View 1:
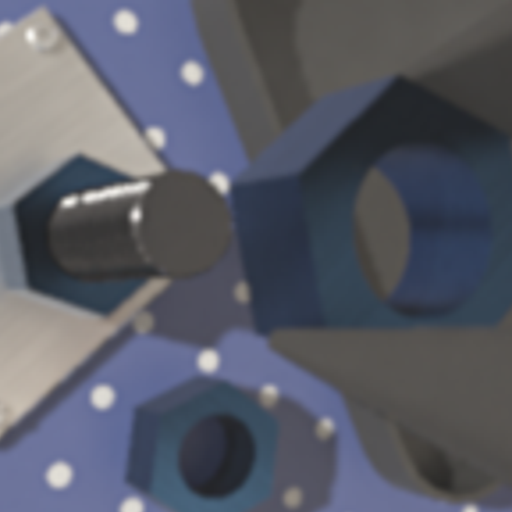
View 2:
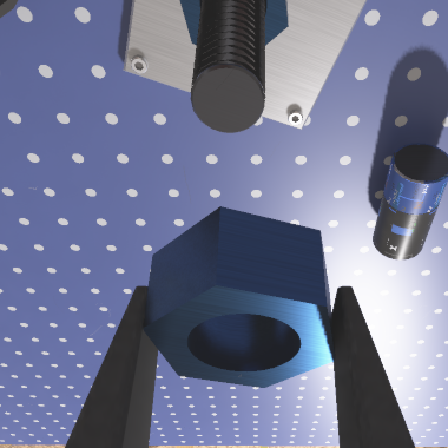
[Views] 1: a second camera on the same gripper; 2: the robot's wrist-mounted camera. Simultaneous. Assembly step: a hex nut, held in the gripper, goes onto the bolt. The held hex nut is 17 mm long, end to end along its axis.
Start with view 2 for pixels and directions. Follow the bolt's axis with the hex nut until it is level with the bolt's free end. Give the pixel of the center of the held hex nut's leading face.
[249, 100]
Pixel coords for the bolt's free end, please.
[228, 102]
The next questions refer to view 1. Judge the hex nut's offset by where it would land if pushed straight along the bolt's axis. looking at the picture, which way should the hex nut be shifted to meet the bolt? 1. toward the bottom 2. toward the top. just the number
2
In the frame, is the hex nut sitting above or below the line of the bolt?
Below
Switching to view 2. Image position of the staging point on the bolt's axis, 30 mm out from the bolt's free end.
[223, 183]
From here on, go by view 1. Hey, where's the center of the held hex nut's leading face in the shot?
[346, 237]
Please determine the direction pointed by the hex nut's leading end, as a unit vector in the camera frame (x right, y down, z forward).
[-0.59, 0.01, 0.81]
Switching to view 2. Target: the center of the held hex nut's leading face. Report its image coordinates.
[245, 272]
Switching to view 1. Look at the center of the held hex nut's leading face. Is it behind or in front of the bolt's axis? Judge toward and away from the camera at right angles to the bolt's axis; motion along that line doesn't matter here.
In front
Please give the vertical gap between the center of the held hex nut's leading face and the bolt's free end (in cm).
5.6
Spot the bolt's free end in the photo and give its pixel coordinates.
[185, 223]
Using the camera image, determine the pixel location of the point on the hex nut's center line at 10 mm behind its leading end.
[391, 233]
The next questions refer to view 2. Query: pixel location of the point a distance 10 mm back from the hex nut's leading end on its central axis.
[244, 313]
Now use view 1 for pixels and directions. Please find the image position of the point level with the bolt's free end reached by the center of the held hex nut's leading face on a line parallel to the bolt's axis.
[173, 251]
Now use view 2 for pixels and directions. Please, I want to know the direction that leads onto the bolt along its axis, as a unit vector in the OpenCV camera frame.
[0.00, -0.86, 0.51]
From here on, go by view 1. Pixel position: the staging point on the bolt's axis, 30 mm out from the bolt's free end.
[266, 212]
